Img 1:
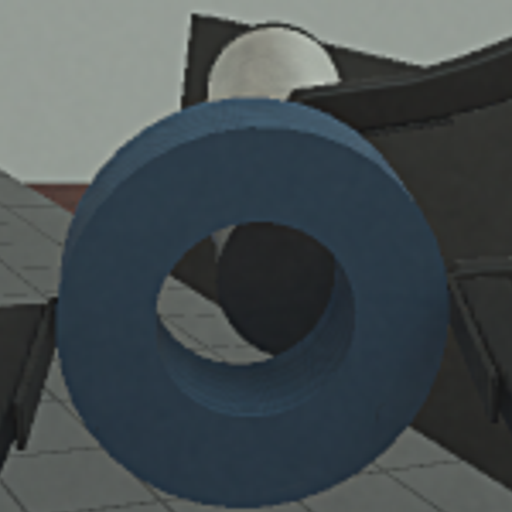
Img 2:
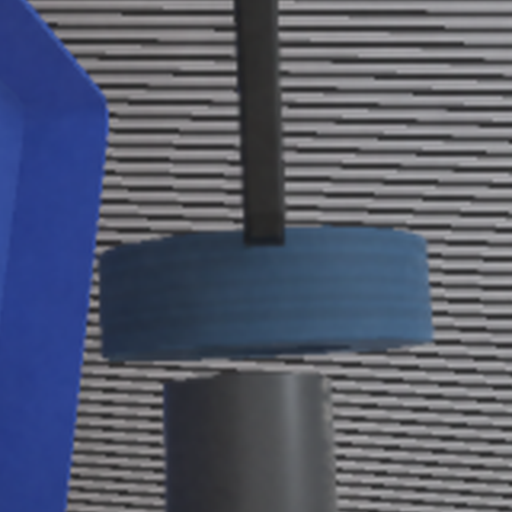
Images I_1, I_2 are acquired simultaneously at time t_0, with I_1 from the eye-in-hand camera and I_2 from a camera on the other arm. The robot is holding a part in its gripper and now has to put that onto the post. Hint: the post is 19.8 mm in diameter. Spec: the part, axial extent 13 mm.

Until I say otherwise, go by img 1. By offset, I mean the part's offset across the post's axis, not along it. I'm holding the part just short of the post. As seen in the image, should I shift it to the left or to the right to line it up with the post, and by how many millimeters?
To the right, 6 mm
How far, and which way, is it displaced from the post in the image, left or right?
6 mm left
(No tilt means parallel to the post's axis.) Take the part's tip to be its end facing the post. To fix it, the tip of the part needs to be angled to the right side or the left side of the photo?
It needs to be angled to the right side.
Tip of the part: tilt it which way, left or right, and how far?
5° to the right
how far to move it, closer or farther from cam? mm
farther, 3 mm
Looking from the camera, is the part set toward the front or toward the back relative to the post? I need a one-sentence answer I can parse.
It is set toward the front.
